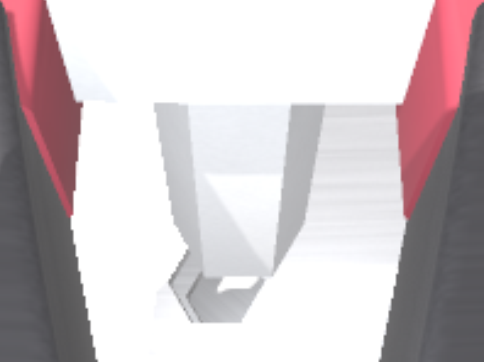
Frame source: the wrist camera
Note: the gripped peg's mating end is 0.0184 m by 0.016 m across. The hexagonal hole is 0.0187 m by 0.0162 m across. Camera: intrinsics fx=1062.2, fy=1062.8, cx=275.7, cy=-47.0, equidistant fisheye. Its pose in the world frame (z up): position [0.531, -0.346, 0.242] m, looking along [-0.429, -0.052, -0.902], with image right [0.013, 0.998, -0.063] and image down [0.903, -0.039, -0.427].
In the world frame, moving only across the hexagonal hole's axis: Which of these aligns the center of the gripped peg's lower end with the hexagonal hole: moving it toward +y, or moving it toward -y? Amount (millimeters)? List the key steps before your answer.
Move to the right ≈ -9.5 mm, along [0.01, 1.00, 0.00]
Move toward the bottom of the picture ≈ 1.0 mm, along [1.00, -0.01, 0.00]
y: -9.5 × 1.0 + 1.0 × -0.01 = -9.5 mm
Answer: 9.5 mm -y
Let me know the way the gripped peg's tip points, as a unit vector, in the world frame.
[0.14, -0.10, -0.99]
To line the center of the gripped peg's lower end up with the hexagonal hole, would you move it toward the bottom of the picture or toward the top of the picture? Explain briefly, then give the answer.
Tip at (238, 223), hexagonal hole at (216, 281)
Gap along the axis ≈ 53.5 mm
Pushed straight in, it lands at (266, 275)
Its miss has a component of 5.3 px toward the top of the picture
Scale that way ≈ 5.18 px/mm
Offset = 5.3 / 5.18 = 1.0 mm
Answer: Down
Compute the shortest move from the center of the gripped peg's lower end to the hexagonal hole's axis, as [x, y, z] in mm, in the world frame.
[0.9, -9.5, 0.0]
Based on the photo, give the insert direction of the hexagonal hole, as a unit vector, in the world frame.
[0.00, 0.00, -1.00]
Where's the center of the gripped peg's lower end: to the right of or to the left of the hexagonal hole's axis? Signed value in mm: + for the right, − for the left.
+9.5
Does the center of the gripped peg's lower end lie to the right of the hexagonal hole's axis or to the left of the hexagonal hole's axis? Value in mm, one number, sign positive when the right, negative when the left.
+9.5
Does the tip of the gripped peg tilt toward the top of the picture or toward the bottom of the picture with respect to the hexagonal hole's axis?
Down
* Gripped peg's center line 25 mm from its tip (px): (238, 155)
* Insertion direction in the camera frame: [0.06, 0.43, 0.90]
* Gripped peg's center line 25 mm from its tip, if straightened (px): (217, 183)
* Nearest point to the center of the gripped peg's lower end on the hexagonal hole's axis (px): (171, 230)
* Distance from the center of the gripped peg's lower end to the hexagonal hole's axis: 9.5 mm
